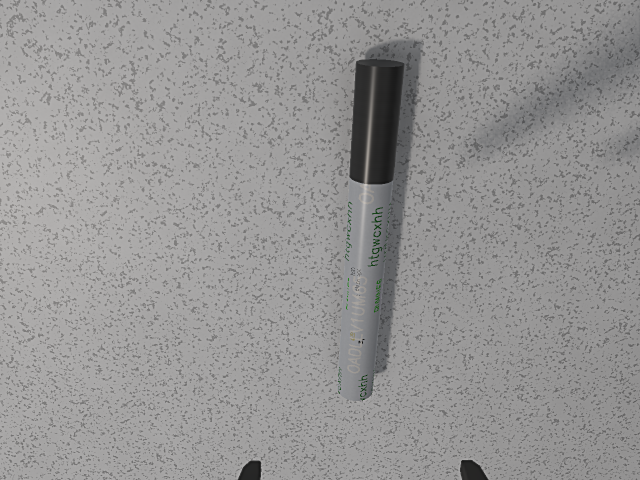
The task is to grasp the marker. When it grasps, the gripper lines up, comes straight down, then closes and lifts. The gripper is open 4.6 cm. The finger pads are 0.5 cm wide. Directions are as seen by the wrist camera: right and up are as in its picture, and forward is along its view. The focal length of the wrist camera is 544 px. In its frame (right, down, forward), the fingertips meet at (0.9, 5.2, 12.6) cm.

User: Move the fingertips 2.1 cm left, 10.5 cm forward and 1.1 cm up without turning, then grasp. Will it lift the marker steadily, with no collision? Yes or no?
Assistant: No

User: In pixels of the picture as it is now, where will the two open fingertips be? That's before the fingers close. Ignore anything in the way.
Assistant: (237, 336) and (346, 335)
